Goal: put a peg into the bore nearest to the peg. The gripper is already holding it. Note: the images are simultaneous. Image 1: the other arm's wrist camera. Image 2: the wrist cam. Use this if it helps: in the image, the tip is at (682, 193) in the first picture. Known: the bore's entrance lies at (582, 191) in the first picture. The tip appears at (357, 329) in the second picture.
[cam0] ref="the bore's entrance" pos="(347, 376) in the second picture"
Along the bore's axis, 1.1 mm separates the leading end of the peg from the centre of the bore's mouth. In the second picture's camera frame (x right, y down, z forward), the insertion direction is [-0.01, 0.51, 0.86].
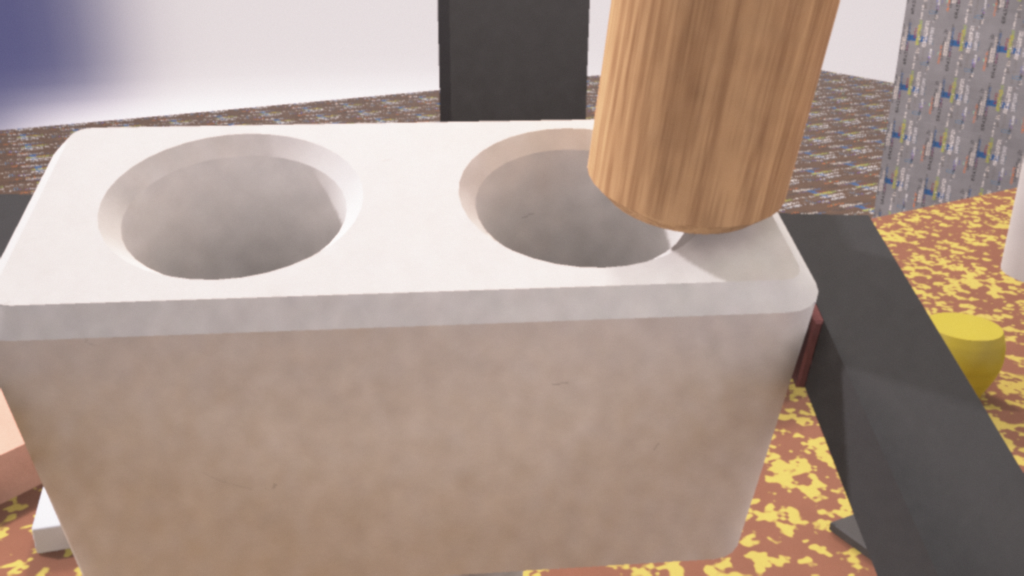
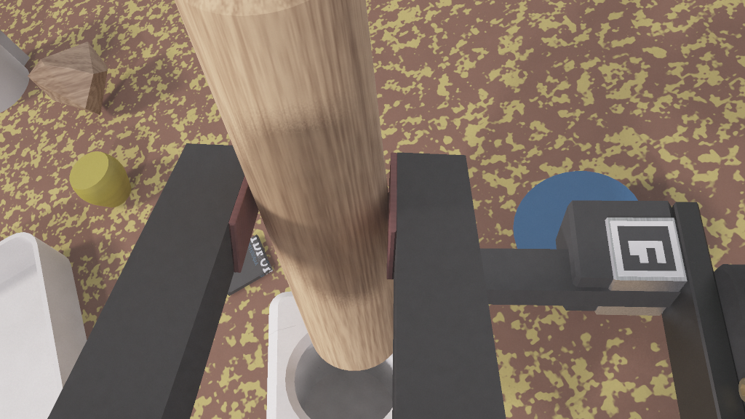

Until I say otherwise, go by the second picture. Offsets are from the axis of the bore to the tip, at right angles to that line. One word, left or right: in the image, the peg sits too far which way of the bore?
right
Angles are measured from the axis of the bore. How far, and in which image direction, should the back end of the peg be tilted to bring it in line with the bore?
6° to the right
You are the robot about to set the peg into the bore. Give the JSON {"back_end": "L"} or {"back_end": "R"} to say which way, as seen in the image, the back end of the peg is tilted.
{"back_end": "L"}
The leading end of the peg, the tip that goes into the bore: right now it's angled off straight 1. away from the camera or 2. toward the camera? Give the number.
2
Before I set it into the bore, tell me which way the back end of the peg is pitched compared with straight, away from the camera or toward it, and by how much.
Away from the camera by 3°
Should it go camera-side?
Yes.
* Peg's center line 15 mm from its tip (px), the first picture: (710, 61)
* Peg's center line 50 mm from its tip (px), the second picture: (326, 206)
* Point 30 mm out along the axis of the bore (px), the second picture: (344, 326)
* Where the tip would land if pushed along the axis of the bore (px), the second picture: (357, 331)
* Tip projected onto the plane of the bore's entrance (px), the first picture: (680, 202)
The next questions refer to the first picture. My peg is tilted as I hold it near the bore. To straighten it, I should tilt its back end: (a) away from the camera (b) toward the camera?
b
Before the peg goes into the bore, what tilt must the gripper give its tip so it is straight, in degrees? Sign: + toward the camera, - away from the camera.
-6°
